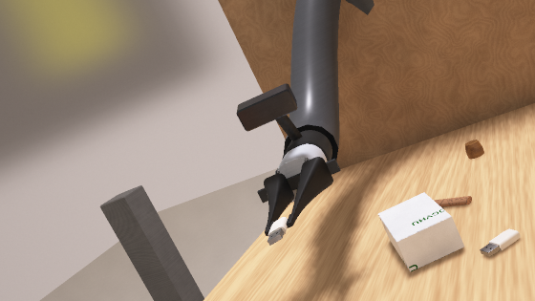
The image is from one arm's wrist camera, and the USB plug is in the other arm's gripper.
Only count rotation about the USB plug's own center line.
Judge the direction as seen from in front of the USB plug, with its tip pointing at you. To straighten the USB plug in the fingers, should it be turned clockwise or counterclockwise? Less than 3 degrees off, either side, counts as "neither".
Clockwise
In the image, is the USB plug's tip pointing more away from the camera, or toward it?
Toward
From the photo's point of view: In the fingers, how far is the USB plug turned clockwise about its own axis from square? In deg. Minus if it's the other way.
-9
